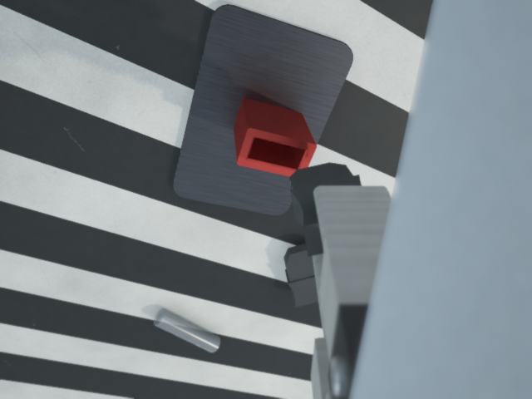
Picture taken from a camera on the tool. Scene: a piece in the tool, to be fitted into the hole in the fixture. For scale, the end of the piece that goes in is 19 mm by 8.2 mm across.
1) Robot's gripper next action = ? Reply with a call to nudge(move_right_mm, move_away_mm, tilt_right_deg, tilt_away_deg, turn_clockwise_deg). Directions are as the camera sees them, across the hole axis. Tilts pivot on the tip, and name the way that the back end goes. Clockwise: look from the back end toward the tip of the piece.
nudge(-10.4, -7.0, -2, 6, 28)

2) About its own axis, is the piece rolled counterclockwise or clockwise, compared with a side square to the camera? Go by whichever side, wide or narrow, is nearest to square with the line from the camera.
clockwise

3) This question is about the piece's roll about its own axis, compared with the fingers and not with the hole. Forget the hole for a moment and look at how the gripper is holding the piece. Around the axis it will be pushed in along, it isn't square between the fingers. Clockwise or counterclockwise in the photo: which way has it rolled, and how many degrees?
counterclockwise, 10 degrees

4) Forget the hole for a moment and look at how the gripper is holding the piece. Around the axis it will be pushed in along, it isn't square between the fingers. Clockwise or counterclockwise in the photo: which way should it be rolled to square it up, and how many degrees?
clockwise, 10 degrees
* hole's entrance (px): (276, 154)
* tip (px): (314, 172)
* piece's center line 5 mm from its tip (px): (317, 178)
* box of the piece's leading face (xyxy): [296, 162, 331, 182]
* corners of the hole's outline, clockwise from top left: (254, 138), (306, 150), (297, 170), (247, 158)
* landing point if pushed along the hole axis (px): (309, 161)
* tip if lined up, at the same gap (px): (279, 165)
